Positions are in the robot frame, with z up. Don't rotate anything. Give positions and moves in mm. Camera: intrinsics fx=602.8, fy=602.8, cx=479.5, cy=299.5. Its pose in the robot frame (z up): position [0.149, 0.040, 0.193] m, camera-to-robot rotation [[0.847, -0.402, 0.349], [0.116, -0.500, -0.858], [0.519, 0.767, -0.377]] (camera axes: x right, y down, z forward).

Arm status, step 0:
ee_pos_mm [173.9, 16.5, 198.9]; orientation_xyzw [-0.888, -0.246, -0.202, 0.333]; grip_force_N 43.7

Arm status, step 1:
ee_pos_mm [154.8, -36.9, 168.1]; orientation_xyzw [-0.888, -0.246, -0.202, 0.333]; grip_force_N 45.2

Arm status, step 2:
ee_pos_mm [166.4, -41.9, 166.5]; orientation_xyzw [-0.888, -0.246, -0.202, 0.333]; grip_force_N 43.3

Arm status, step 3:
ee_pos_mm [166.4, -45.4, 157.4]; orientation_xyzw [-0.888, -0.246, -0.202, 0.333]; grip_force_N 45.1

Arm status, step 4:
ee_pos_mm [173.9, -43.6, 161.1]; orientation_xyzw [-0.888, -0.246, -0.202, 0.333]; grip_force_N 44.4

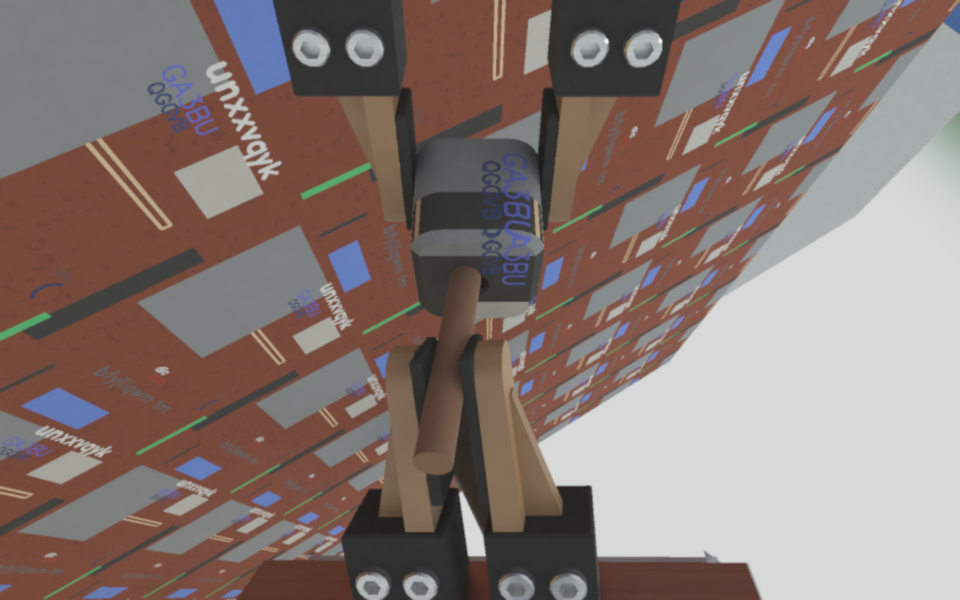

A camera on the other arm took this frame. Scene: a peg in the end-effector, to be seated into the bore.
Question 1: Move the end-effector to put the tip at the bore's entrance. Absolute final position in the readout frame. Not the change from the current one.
[175.3, -47.8, 160.8]
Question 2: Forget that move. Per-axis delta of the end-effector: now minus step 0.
[0.0, -60.1, -37.8]
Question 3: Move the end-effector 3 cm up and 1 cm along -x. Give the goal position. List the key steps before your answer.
Now at [173.9, -43.6, 161.1]
Move by [-10.0, 0.0, 30.0]
x: 173.9 - 10.0 = 163.9
y: -43.6 + 0.0 = -43.6
z: 161.1 + 30.0 = 191.1
=> [163.9, -43.6, 191.1]
